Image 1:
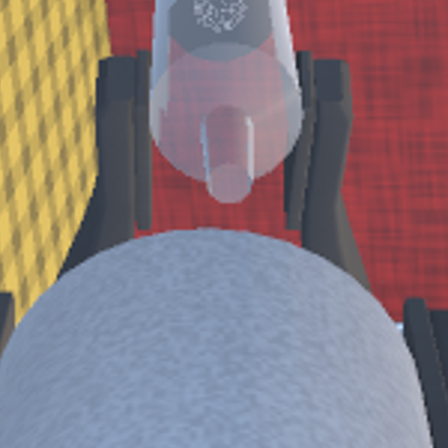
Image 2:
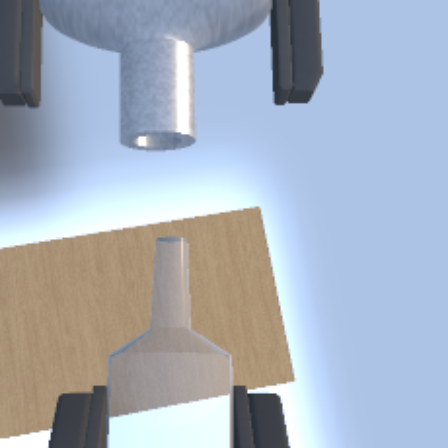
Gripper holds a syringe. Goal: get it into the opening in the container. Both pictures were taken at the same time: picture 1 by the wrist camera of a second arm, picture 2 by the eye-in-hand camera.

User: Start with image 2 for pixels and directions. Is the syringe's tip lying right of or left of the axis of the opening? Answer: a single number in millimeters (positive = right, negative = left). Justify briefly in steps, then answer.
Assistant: Tip at (171, 239), opening at (157, 141)
Gap along the axis ≈ 11.1 mm
Pushed straight in, it lands at (170, 147)
Its miss has a component of 12.6 px right
Scale that way ≈ 8.49 px/mm
Offset = 12.6 / 8.49 = 1.5 mm
=> 1.5
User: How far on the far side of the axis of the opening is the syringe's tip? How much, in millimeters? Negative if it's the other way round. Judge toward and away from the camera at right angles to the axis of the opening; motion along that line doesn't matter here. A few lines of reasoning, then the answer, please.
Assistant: Image 2: tip at (171, 239), opening at (157, 141)
Image 1: tip at (229, 183), opening at (209, 284)
Let g be the gap along the axis, d the offset away from image 2's camera, and s the offset to the right in image 2
s ≈ 1.5 mm
In image 2 it looks 11.4 mm out along the axis: 0.97 g + 0.26 d = 11.4
In image 1 it looks 8.0 mm out along the axis: 0.52 g + 0.86 d = 8.0
Solving: g = 11.1 mm, d = 2.6 mm
=> 2.6
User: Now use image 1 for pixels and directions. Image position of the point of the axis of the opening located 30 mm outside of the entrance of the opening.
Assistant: (212, 114)
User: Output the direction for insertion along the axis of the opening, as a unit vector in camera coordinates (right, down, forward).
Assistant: [0.00, 0.27, -0.96]
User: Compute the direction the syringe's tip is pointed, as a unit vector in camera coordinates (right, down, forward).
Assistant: [0.03, 0.27, -0.96]
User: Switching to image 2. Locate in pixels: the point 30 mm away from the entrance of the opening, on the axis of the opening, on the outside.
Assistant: (160, 409)
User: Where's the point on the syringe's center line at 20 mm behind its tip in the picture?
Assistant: (169, 420)
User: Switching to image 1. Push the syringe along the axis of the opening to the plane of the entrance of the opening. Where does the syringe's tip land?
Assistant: (229, 253)
